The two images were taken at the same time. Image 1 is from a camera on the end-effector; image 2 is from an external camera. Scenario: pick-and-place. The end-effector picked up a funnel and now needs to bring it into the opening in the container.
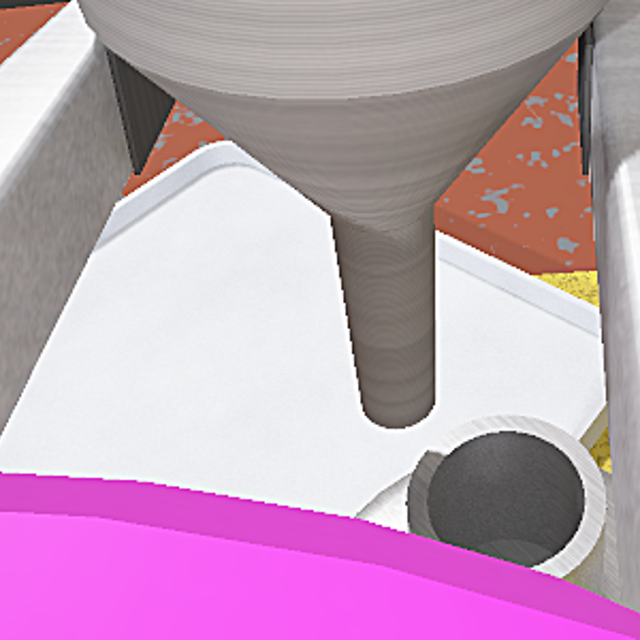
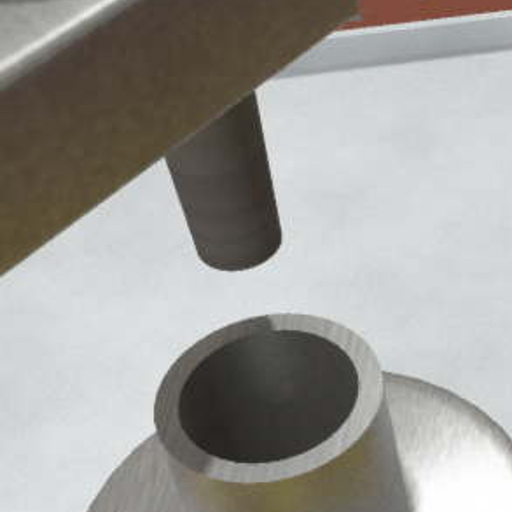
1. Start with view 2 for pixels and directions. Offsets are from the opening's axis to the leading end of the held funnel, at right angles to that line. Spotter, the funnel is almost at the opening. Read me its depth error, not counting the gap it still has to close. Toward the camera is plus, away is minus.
-16.9 mm
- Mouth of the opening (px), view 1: (506, 496)
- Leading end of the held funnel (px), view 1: (398, 398)
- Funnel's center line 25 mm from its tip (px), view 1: (386, 262)
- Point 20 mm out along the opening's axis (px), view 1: (504, 395)
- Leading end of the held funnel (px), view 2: (239, 241)
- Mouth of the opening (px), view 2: (268, 394)
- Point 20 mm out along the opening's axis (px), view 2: (237, 276)
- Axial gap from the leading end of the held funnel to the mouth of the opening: 0.0098 m
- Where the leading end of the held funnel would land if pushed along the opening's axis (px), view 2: (254, 298)
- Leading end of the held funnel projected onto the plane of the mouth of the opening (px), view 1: (403, 445)
